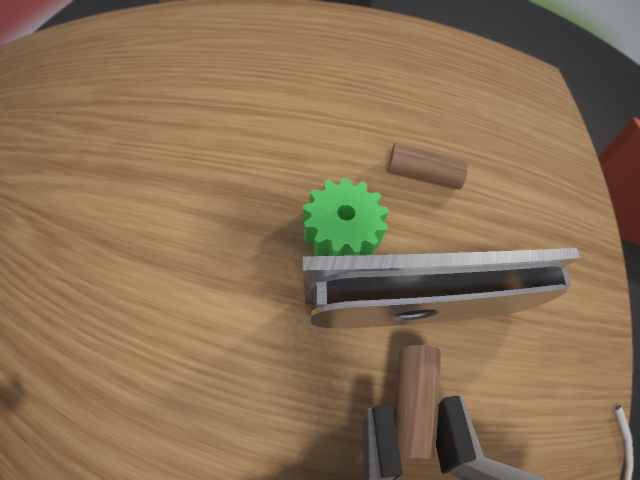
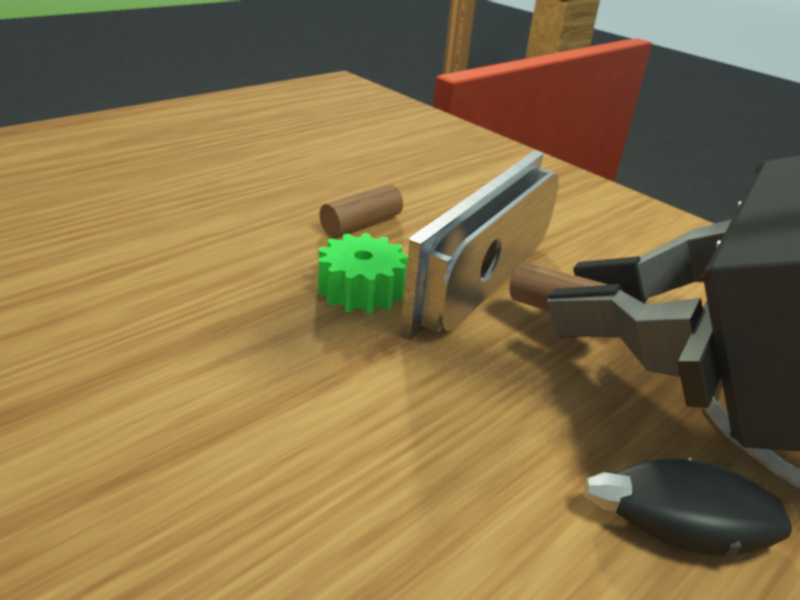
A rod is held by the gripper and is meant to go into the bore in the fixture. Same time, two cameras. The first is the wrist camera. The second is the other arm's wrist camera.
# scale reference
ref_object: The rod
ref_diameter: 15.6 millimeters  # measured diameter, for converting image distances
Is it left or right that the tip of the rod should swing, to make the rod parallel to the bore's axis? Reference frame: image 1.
left

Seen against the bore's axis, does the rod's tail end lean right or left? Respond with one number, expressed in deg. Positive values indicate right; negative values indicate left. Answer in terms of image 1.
-7

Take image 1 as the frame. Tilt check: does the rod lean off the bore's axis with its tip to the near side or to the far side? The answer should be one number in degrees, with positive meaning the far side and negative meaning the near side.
15

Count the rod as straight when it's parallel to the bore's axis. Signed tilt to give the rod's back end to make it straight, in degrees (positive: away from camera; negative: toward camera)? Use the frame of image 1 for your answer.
+15°

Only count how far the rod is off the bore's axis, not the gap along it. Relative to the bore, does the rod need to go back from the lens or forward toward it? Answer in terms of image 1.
Forward toward the lens, 6.7 mm.

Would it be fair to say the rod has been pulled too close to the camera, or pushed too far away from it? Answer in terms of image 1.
pushed
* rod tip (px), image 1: [419, 352]
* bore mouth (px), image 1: [414, 315]
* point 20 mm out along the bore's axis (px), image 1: [420, 370]
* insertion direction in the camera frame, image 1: [-0.03, -0.90, 0.43]
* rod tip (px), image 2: [521, 281]
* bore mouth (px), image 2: [491, 259]
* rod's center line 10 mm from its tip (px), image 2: [542, 288]
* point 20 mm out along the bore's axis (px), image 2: [538, 277]
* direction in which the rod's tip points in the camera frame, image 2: [-0.71, -0.27, 0.65]
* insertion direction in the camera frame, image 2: [-0.84, -0.36, 0.41]
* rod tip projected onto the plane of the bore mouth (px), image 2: [491, 270]
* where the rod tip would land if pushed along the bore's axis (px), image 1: [416, 318]

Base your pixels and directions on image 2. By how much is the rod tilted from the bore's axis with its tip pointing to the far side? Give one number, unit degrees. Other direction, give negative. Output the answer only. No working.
16

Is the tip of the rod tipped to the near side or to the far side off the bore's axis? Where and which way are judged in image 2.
far side
